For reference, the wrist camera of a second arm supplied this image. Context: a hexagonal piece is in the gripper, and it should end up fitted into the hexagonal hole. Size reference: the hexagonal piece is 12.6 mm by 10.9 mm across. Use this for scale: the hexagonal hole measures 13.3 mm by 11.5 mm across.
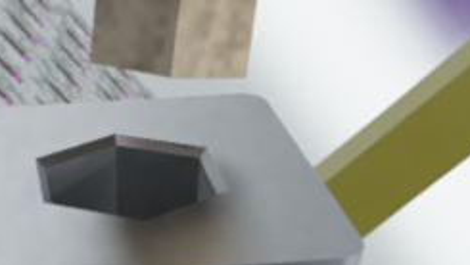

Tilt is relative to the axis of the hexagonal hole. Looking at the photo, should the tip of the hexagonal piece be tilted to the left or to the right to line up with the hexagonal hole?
To the right.

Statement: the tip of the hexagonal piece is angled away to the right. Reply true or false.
false

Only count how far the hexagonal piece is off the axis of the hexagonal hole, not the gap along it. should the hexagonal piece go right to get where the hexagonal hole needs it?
no

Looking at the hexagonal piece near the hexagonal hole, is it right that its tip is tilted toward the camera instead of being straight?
Yes

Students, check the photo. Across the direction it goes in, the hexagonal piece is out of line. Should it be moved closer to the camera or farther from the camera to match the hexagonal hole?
Closer

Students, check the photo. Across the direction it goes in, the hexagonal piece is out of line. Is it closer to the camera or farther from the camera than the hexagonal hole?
Farther

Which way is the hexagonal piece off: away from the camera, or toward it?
away
